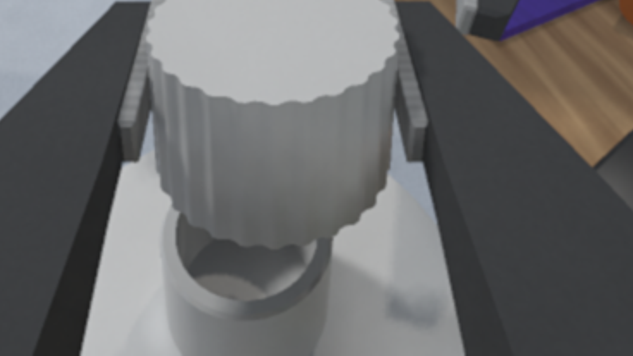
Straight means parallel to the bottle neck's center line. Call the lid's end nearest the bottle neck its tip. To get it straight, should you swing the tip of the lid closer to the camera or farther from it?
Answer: farther

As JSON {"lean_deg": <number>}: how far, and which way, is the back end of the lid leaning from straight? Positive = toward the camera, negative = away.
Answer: {"lean_deg": -8}

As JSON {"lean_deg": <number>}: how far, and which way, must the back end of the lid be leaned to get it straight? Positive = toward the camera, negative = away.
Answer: {"lean_deg": 8}

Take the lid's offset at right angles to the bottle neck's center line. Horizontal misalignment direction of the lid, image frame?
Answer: right

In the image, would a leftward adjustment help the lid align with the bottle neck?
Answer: Yes

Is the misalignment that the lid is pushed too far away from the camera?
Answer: No

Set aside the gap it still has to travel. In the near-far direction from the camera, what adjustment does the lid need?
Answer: Move it farther from the camera.

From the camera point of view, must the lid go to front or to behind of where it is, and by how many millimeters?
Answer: To behind, 0.6 mm
